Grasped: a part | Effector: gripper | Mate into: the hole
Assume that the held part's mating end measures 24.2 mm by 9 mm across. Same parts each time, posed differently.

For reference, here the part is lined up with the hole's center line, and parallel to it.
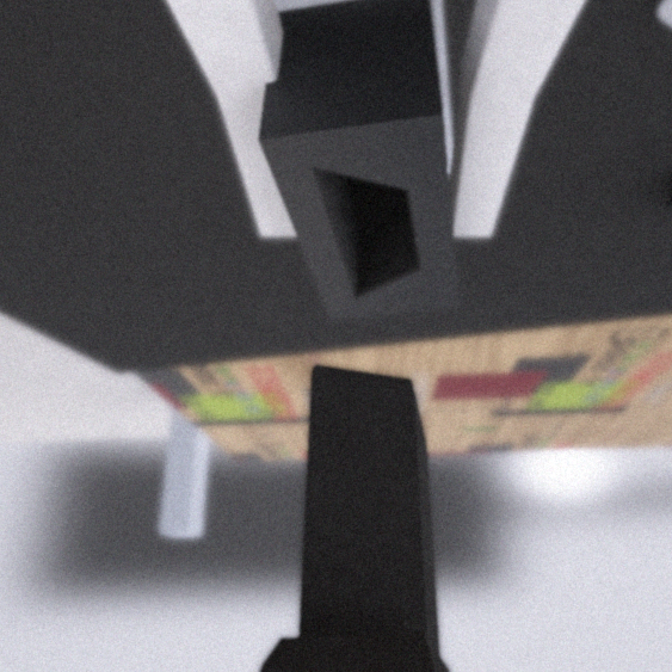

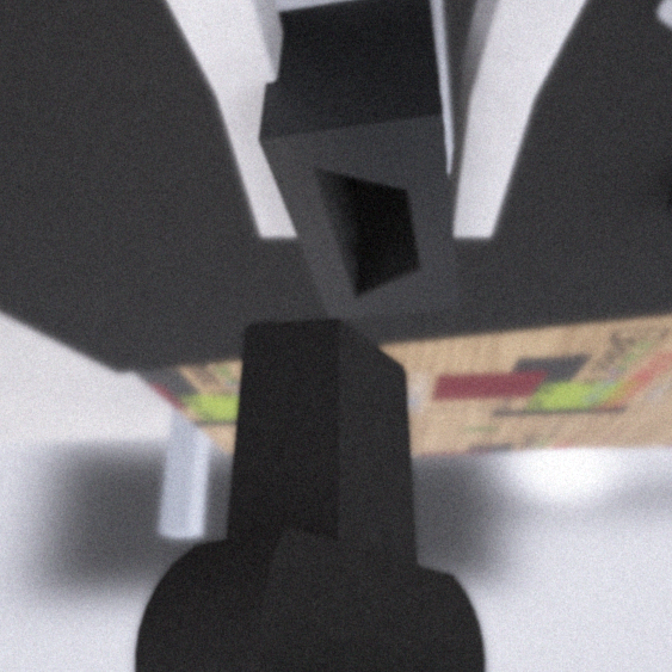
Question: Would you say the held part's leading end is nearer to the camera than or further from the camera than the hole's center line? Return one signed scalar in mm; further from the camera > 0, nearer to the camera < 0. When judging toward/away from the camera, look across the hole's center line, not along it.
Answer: +3
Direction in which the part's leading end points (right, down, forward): [-0.03, -0.86, 0.52]

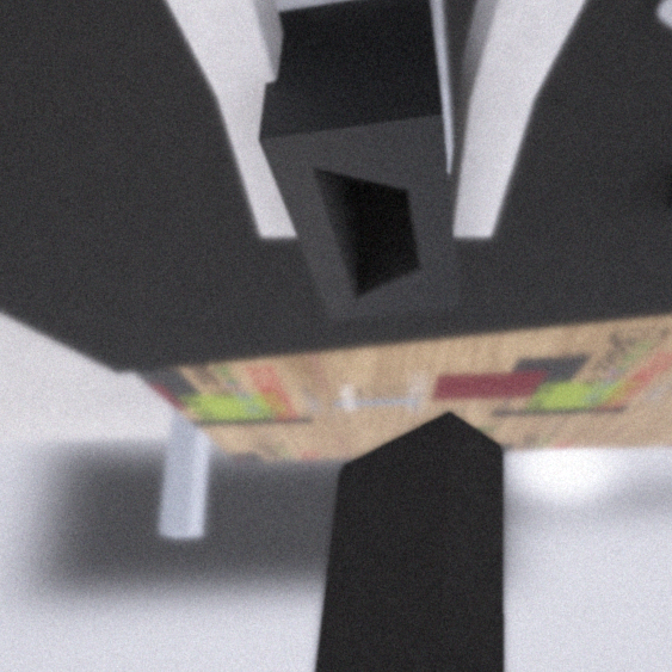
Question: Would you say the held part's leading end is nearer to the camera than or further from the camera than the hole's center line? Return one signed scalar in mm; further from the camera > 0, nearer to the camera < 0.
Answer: 0
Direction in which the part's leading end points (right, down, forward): [0.09, -0.87, 0.48]

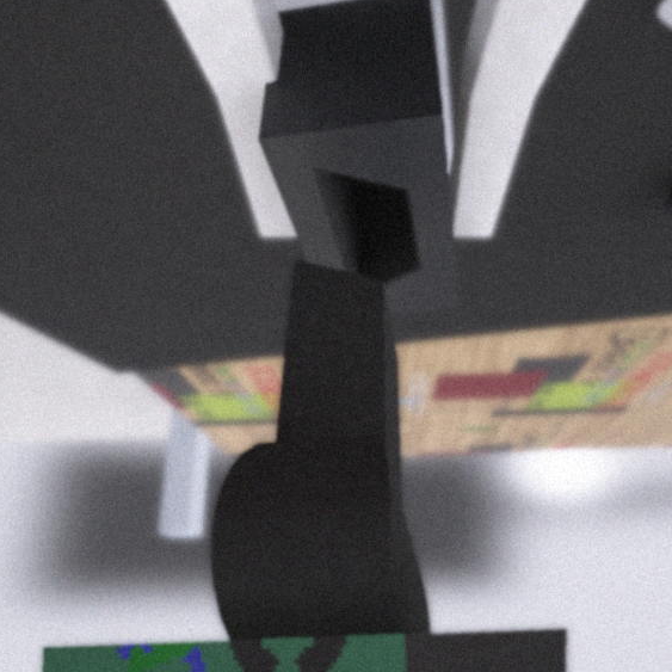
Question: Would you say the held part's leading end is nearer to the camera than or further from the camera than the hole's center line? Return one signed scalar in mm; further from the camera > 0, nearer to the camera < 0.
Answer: +2
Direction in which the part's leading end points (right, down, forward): [0.00, -0.79, 0.62]

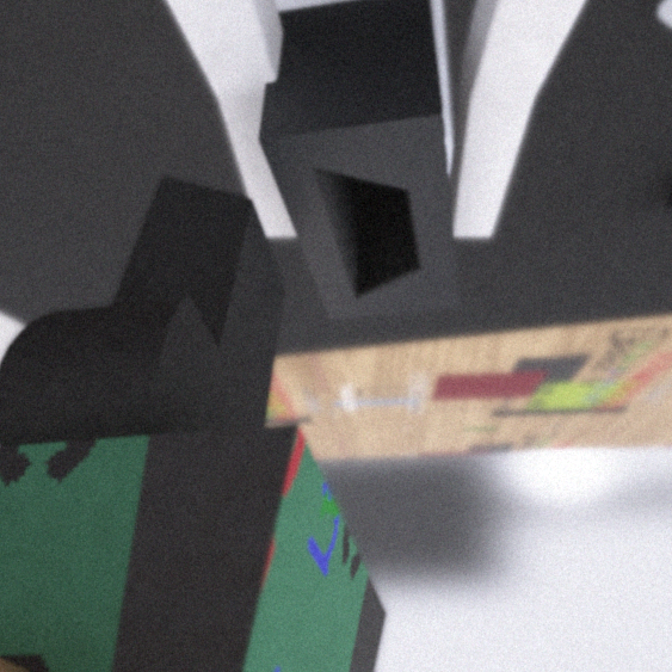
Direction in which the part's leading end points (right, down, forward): [0.01, -0.75, 0.66]

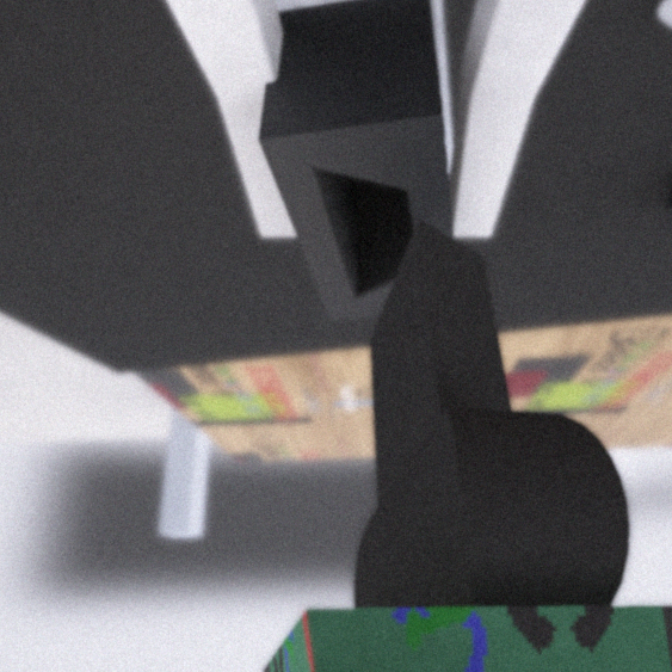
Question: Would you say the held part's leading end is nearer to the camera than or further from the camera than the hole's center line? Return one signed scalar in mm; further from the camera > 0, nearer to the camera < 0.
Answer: -1
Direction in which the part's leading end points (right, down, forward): [-0.05, -0.83, 0.56]

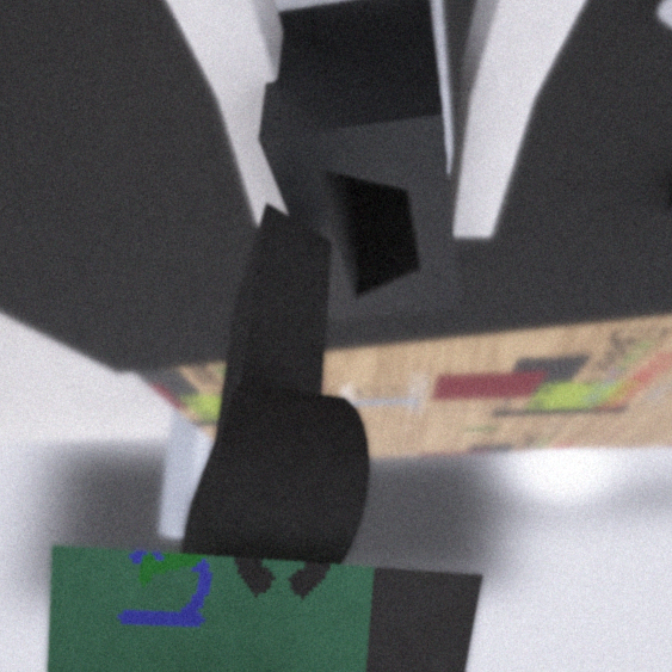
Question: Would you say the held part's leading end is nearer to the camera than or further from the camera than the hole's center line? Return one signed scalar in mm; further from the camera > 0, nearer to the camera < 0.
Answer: +3
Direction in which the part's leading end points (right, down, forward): [0.02, -0.87, 0.49]

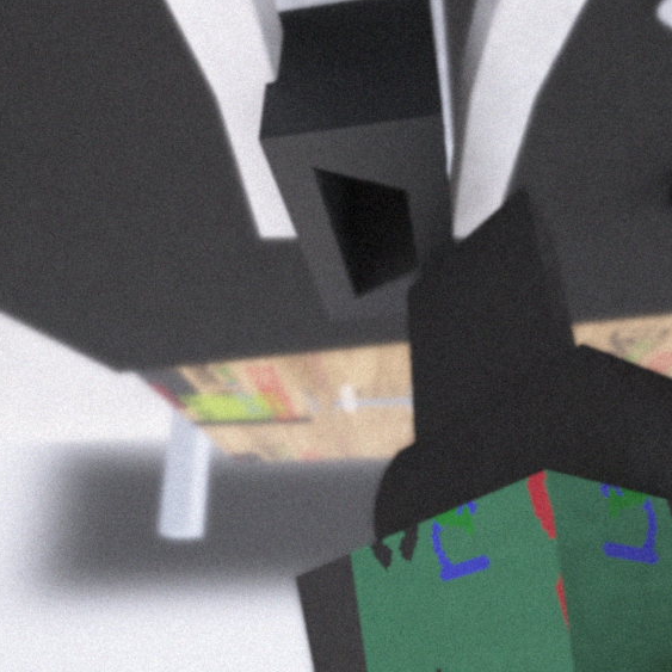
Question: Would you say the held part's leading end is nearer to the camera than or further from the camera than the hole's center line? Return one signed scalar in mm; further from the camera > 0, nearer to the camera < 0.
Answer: +4
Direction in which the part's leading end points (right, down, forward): [-0.01, -0.83, 0.56]
